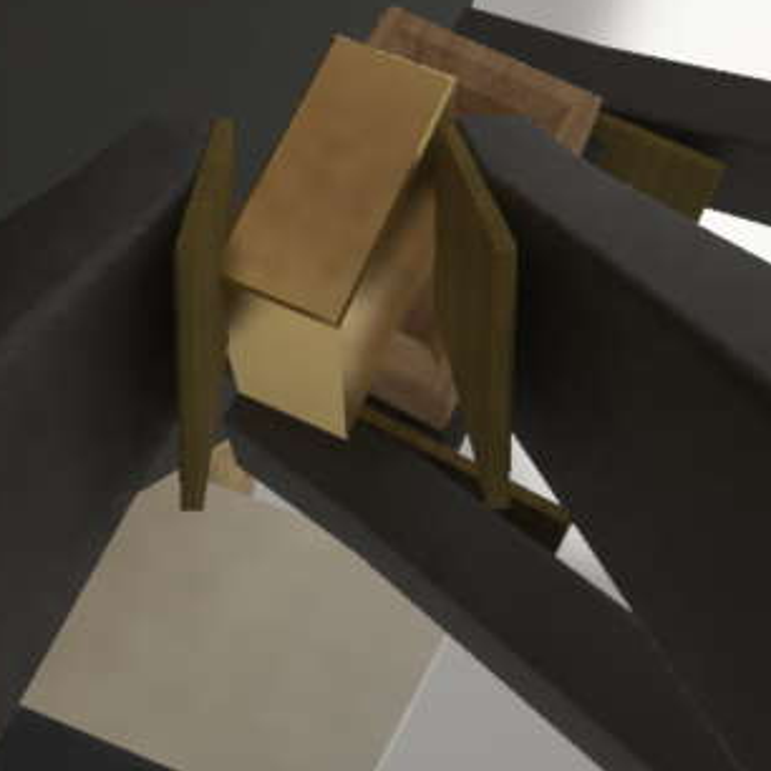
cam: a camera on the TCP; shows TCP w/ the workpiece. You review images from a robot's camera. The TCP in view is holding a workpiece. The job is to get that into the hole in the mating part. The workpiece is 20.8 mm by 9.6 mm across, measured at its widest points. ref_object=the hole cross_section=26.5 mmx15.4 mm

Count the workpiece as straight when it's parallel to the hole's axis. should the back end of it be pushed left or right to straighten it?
right

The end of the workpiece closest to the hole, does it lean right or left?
It leans right.

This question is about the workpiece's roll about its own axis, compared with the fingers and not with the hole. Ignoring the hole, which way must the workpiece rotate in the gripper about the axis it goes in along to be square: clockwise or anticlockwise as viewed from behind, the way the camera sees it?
anticlockwise

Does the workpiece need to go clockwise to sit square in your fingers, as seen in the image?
No

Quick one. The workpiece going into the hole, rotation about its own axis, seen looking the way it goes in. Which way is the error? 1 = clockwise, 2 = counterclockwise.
2

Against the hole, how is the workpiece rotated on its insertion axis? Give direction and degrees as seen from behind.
Anticlockwise 4.0°

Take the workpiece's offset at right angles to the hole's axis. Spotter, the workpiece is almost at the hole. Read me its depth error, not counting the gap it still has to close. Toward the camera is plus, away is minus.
+16 mm

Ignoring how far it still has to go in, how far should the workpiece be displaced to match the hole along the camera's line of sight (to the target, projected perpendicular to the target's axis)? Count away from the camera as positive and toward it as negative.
+16 mm

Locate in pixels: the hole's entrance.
(416, 184)

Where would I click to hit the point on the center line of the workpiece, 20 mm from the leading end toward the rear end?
(338, 202)

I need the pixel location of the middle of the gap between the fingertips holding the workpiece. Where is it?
(334, 212)

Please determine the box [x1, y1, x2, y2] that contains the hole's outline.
[277, 49, 545, 337]

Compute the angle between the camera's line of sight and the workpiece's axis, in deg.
21.7°

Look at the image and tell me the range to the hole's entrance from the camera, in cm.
12.6 cm

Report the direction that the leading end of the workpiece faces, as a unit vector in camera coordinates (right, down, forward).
[0.03, 0.53, 0.85]

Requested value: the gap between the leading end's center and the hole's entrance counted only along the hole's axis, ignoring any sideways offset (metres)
0.007 m

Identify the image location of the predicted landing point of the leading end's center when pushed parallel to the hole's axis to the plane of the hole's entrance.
(343, 334)

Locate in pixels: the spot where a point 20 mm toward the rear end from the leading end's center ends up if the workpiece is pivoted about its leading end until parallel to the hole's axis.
(346, 202)
